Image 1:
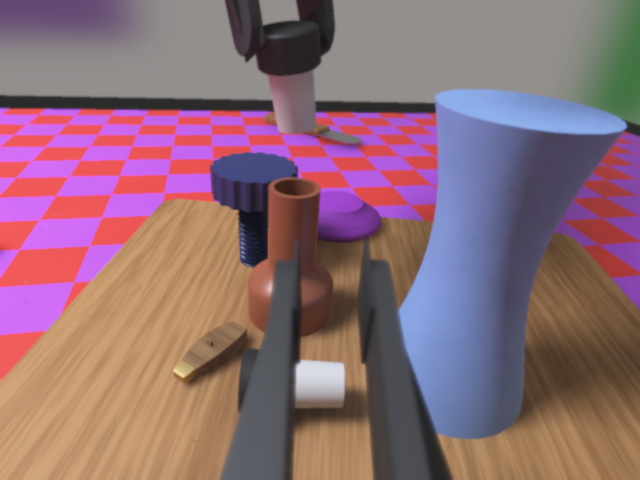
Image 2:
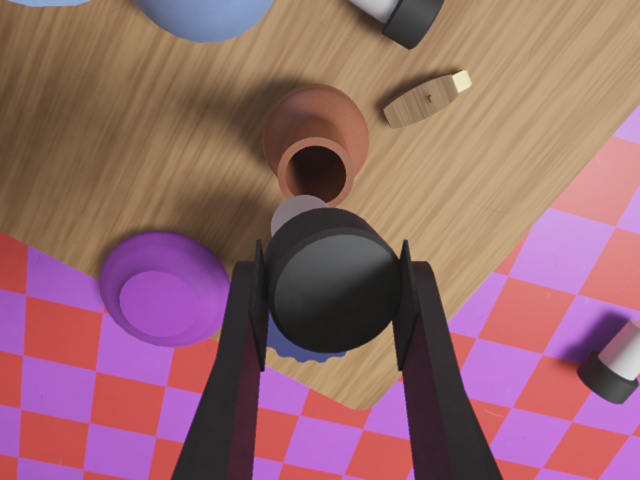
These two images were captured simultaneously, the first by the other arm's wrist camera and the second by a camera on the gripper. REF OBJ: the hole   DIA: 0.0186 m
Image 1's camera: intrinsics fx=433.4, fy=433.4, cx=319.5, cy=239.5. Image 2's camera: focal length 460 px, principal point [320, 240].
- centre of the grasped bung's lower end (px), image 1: [297, 126]
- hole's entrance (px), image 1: [294, 187]
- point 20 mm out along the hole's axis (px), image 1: [296, 143]
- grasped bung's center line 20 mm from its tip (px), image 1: [291, 79]
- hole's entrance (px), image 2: [315, 176]
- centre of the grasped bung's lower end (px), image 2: [303, 226]
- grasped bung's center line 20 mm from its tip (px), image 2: [318, 255]
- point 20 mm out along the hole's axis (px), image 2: [315, 195]
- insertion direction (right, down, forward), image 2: [-0.01, -0.39, 0.92]
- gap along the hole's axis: 25.6 mm
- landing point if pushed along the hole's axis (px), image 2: [305, 196]
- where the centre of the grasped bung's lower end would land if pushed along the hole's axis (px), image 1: [294, 181]

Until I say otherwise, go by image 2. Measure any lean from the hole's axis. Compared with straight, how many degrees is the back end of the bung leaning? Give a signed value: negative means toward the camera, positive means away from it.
-3°

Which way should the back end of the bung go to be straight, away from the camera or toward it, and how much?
Away from the camera, 3 degrees.

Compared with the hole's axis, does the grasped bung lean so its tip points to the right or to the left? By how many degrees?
11 degrees left

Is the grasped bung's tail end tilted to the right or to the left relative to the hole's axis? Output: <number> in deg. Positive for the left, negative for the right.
-11

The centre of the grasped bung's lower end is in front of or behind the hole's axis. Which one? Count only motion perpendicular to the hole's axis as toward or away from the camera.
behind

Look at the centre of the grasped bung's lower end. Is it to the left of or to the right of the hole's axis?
left

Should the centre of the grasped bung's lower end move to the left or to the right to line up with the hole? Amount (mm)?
2.9 mm right

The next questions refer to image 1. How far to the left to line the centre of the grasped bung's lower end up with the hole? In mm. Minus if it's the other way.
-0.1
